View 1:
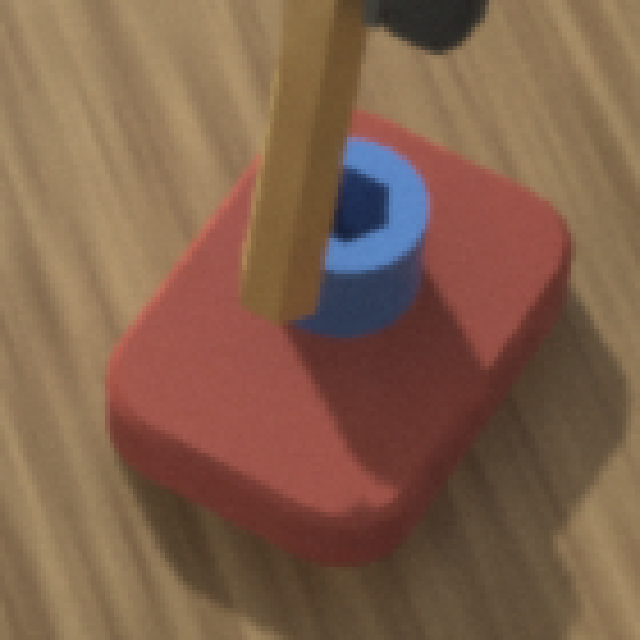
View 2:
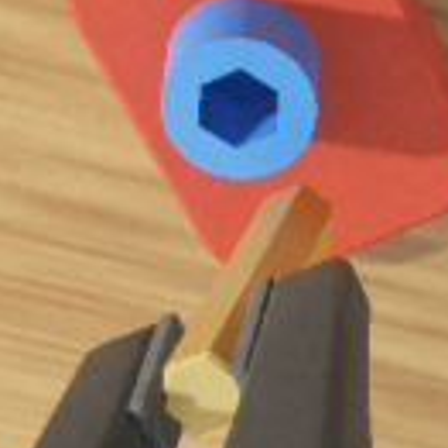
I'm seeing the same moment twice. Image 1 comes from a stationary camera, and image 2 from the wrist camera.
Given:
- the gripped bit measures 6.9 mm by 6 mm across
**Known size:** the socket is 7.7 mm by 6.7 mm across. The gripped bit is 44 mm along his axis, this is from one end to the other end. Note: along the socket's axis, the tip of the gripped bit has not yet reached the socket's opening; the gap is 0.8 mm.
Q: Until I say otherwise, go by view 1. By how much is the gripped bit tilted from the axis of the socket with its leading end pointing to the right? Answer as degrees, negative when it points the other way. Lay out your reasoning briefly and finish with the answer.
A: Leading end at (276, 298)
20 mm back along its center line: (311, 106)
If it were straight, that would be at (287, 148)
The difference has a component of 20.0 px to the right
At about 13.35 px/mm, that's 20.0 / 13.35 = 1.5 mm
Its back end leans asin(1.5 / 20) = 4° that way, so its leading end points to the left
So: -4
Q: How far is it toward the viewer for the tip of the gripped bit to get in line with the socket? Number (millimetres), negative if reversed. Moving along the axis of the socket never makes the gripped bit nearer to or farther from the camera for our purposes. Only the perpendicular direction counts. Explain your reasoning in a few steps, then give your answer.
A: View 1: leading end at (276, 298), socket at (345, 204)
View 2: leading end at (299, 218), socket at (238, 109)
Let g be the gap along the axis, d the offset away from view 1's camera, and s the offset to the right in view 1
s ≈ -4.8 mm
In view 1 it looks -7.9 mm out along the axis: 0.58 g + 0.81 d + 0.01 s = -7.9
In view 2 it looks 8.8 mm out along the axis: 0.44 g - 0.47 d - 0.76 s = 8.8
Solving: g = 0.8 mm, d = -10.2 mm
So: -10.2
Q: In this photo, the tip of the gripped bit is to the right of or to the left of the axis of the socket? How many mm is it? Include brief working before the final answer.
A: Leading end at (276, 298), socket at (345, 204)
Gap along the axis ≈ 0.8 mm
Pushed straight in, it lands at (276, 304)
Its miss has a component of 61.1 px to the left
Scale that way ≈ 12.7 px/mm
Offset = 61.1 / 12.7 = 4.8 mm
So: 4.8 mm left
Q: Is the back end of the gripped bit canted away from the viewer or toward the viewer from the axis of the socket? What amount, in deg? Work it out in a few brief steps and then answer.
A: If it were straight, the gripped bit would be seen about 35° from end-on
It's seen about 48° from end-on
Its back end leans 48 - 35 = 13° away from the viewer, so its leading end points toward the viewer
So: 13 deg away
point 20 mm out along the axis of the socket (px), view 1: (359, 51)
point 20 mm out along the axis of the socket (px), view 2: (227, 222)
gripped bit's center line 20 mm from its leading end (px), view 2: (260, 291)
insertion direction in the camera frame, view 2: [-0.09, -0.53, 0.84]
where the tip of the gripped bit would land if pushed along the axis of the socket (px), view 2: (299, 214)
